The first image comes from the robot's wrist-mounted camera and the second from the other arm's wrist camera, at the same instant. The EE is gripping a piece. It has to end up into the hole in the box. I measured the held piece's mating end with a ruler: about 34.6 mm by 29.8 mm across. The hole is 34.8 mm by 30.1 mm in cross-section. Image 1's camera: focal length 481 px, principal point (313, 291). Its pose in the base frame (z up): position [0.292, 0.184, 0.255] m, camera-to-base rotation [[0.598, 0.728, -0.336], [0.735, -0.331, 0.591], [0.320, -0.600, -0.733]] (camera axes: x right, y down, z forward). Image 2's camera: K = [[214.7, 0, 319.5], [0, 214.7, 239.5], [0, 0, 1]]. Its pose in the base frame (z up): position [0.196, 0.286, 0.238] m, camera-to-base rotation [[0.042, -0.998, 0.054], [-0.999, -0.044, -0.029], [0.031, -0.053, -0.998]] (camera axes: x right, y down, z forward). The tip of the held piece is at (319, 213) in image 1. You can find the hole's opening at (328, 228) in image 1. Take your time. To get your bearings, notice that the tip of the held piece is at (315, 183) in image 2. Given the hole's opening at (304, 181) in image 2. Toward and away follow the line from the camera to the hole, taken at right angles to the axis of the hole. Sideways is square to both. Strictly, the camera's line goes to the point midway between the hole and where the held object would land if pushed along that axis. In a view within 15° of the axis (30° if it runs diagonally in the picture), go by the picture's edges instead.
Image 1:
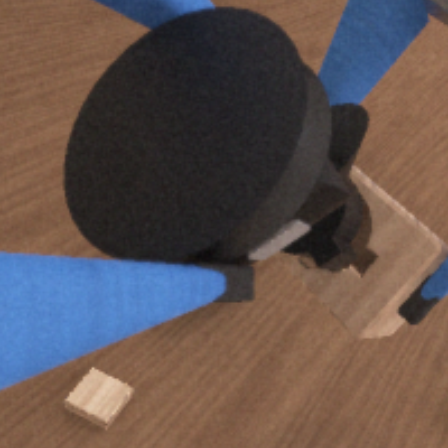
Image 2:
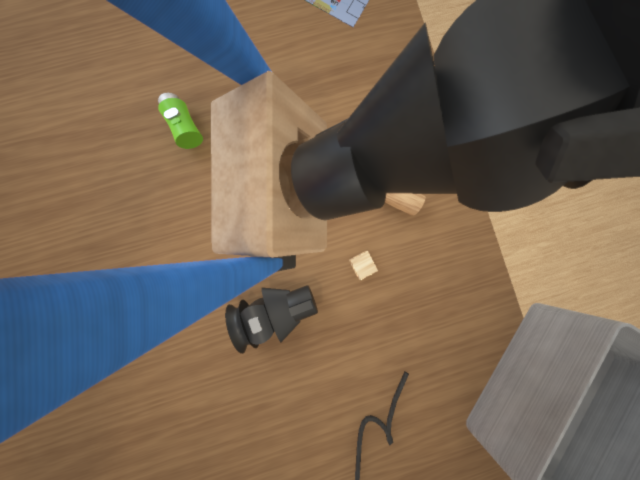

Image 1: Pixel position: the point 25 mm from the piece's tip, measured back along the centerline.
(292, 199)

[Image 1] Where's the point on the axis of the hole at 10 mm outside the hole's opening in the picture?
(315, 223)

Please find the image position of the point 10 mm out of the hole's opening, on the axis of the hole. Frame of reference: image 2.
(325, 177)

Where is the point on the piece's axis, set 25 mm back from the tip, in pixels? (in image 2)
(378, 161)

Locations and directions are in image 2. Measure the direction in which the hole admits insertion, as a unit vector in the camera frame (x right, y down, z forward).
[-0.86, -0.01, 0.51]

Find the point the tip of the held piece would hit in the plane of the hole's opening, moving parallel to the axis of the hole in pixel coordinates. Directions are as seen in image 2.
(300, 185)

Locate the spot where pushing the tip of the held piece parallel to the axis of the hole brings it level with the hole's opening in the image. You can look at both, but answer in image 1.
(328, 217)

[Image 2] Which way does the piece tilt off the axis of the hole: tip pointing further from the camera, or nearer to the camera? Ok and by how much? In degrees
1.3° further

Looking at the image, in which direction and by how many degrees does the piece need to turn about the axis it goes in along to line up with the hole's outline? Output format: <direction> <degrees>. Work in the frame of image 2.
counterclockwise 17.2

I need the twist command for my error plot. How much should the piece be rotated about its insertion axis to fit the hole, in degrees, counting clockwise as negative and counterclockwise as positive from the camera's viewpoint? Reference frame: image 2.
17.2°

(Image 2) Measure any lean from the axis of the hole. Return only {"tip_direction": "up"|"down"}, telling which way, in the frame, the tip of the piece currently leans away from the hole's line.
{"tip_direction": "down"}

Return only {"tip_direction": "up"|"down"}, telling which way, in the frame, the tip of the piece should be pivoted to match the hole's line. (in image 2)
{"tip_direction": "up"}

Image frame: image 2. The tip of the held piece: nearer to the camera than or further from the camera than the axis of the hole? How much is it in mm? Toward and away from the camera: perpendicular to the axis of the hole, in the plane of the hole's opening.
3 mm nearer
